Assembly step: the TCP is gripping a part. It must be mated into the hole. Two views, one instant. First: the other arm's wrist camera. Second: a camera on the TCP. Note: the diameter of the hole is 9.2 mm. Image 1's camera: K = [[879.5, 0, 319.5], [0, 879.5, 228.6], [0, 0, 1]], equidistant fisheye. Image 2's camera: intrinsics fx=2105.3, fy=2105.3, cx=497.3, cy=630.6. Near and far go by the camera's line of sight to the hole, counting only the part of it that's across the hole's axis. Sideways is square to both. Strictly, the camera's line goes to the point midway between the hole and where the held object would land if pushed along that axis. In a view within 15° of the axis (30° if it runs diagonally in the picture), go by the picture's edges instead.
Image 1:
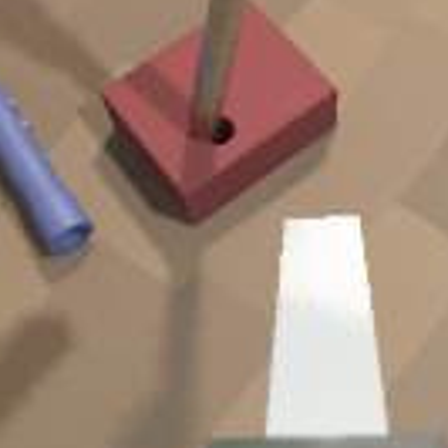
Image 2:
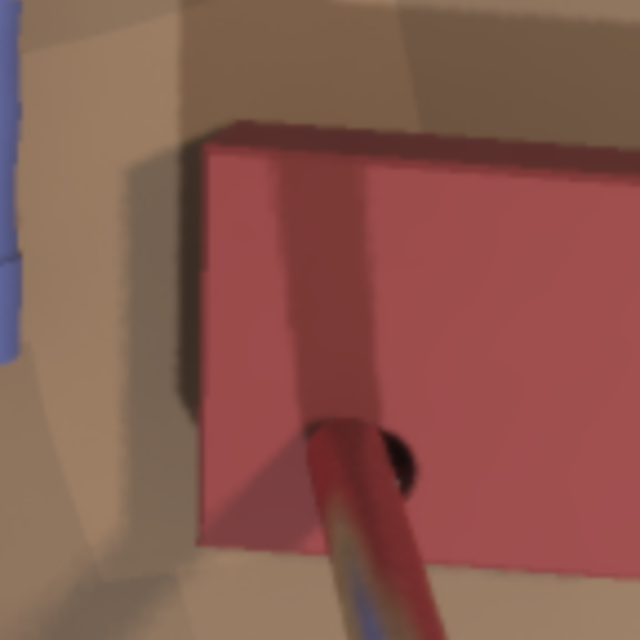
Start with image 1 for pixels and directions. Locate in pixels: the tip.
(203, 122)
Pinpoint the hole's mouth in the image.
(217, 130)
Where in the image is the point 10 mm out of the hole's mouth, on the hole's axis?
(214, 112)
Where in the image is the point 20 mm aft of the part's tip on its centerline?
(211, 81)
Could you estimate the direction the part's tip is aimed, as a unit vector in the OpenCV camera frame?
[-0.22, 0.44, 0.87]
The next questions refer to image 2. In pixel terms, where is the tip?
(346, 455)
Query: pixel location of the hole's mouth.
(373, 470)
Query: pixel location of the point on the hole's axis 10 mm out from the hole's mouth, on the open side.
(363, 496)
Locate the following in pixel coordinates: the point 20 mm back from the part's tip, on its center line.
(365, 526)
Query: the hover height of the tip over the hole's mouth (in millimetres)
3.7
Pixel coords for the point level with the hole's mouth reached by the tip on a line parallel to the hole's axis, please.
(350, 446)
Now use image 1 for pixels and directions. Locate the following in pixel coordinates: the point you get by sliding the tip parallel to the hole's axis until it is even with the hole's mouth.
(205, 129)
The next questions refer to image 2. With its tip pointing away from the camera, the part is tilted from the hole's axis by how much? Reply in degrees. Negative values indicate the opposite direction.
-1
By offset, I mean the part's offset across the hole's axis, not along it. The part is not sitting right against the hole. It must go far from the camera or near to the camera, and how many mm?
Far from the camera, by 1.6 mm.
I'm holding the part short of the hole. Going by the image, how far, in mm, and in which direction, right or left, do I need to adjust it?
3.4 mm, right
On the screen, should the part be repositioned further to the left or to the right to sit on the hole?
It should be repositioned further to the right.
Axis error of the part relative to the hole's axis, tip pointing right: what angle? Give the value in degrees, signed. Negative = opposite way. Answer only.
-13
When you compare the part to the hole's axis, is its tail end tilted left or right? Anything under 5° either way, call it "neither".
right
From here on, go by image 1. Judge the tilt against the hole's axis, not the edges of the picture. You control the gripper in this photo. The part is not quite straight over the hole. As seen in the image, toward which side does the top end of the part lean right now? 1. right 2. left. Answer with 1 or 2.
1
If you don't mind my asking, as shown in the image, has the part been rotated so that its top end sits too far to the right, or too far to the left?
Its top end sits 13° too far to the right.
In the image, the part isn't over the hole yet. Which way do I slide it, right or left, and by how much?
Right, 3.5 mm
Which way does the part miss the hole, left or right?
left
